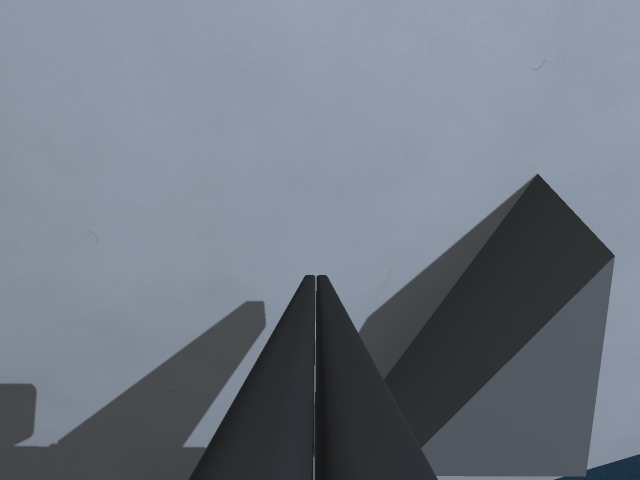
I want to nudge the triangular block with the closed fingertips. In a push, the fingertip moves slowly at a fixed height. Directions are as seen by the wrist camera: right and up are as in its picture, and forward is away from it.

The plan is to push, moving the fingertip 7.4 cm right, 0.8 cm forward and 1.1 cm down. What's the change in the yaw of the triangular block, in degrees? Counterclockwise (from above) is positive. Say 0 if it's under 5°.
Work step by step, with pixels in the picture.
The push goes from [315, 290] to [551, 321].
In the picture, it goes mostly right.
The center of mass is at [496, 374]. Projected to the push's height, it's at [495, 370].
The push's line passes above the center of mass.
Pushing right, above the center of mass, turns it clockwise.
Answer: -38
